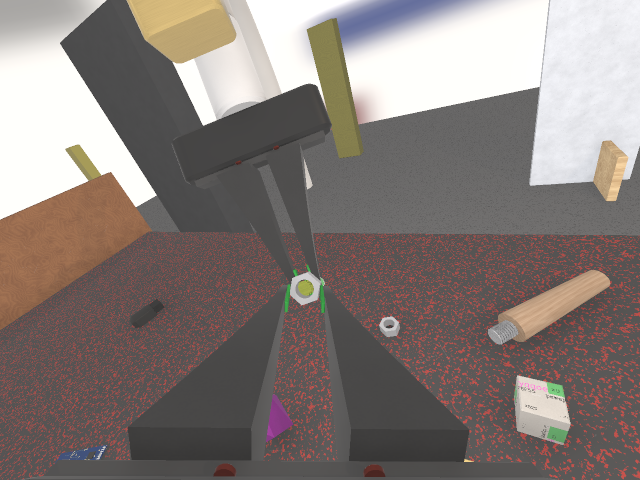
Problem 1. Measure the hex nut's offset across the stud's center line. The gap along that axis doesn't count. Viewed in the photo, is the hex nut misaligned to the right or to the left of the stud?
Right
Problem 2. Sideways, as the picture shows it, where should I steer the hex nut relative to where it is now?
Further left
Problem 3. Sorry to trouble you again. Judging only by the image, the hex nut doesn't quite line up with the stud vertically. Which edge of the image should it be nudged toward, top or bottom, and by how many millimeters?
Bottom, 2.2 mm
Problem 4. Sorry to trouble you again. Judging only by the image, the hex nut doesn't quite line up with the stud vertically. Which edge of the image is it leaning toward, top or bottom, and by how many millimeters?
Top, 2.2 mm
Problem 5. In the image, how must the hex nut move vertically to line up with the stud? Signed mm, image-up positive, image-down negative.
-2.2 mm
